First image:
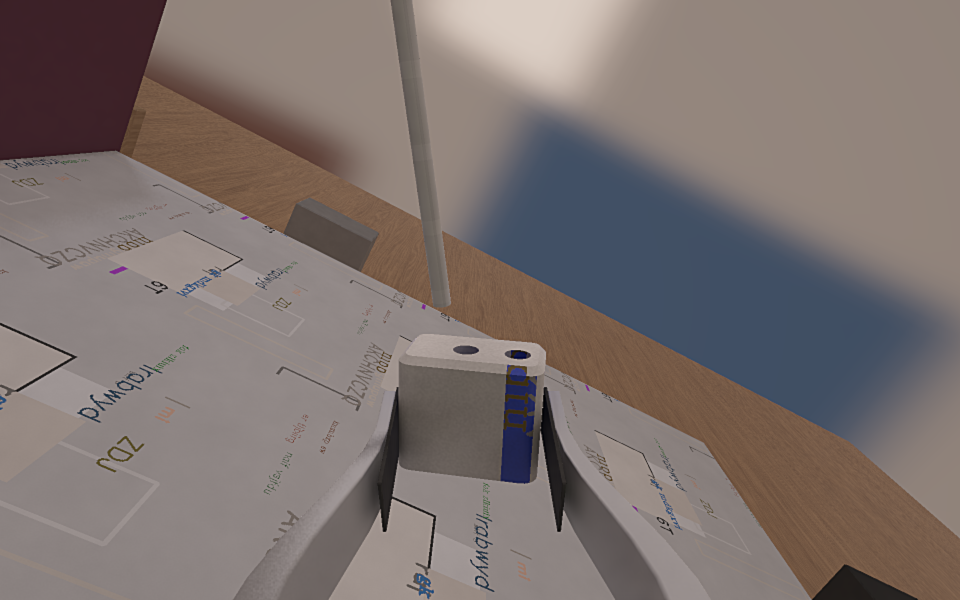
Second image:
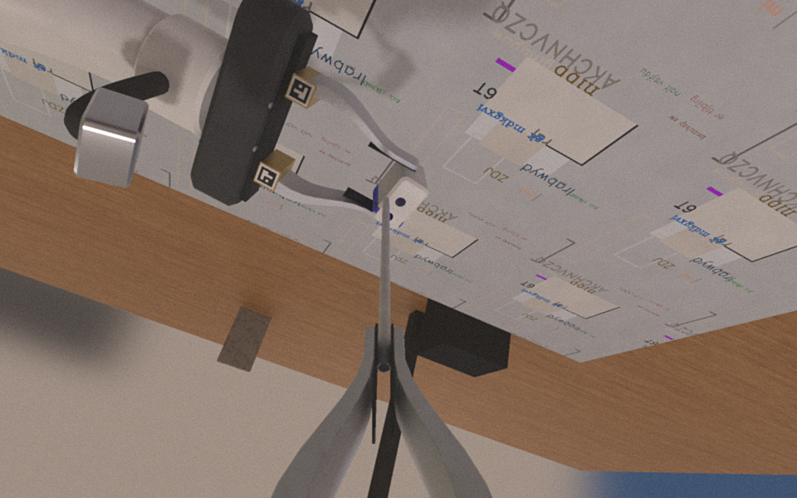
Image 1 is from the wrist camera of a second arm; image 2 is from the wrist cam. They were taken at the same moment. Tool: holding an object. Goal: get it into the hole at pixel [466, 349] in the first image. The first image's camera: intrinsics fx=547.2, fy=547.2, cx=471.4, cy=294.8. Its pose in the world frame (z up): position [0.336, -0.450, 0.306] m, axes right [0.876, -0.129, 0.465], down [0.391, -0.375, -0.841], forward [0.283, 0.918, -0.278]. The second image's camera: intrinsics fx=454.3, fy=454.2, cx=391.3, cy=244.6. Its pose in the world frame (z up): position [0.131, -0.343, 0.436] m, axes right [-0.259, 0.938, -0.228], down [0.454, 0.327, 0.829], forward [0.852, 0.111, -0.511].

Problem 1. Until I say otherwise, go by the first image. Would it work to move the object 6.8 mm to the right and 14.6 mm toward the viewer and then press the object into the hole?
No. That move goes the wrong way. Tilt the object's rear end 8 degrees to the right and 5 degrees away from the viewer, pivoting on its leading end. Shift the object 6.8 mm to the right and 14.6 mm away from the viewer. Then slide it straight in.
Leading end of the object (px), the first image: [442, 304]
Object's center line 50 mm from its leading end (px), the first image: [413, 93]
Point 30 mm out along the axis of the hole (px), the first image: [469, 245]
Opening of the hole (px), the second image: [400, 202]
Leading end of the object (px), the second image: [386, 199]
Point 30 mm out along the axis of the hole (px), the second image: [402, 226]
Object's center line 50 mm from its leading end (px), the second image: [385, 233]
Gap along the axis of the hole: 17.4 mm
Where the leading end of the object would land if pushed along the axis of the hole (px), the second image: [385, 186]
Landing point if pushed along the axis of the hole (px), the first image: [440, 368]
